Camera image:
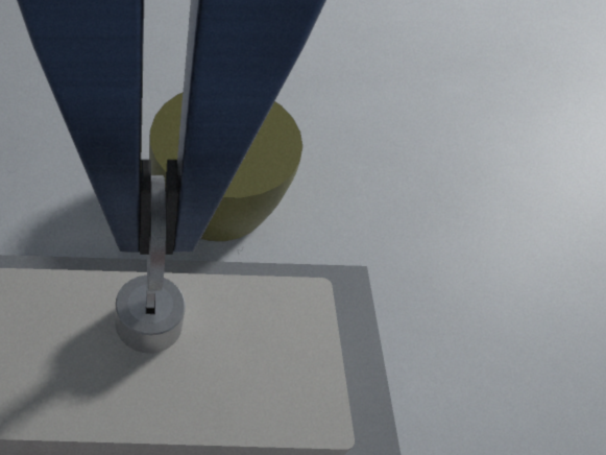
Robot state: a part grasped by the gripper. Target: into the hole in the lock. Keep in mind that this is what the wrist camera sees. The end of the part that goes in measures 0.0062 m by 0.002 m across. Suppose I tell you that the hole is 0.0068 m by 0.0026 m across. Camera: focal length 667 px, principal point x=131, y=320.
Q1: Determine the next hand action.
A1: It's lined up and straight, so slide it straight in.
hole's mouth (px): x=150, y=303
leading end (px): x=149, y=303
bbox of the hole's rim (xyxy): [145, 292, 155, 314]
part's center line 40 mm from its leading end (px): x=157, y=212
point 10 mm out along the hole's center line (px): x=152, y=283
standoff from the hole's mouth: 0.2 mm
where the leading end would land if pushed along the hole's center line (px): x=149, y=303
